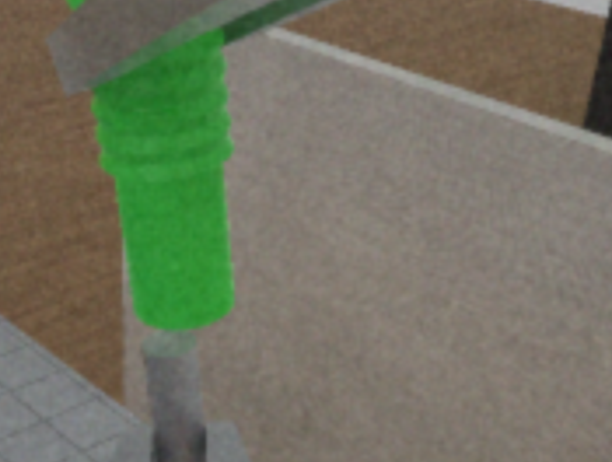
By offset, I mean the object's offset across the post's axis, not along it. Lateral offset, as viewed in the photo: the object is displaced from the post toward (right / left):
Right
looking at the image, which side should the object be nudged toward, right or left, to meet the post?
left
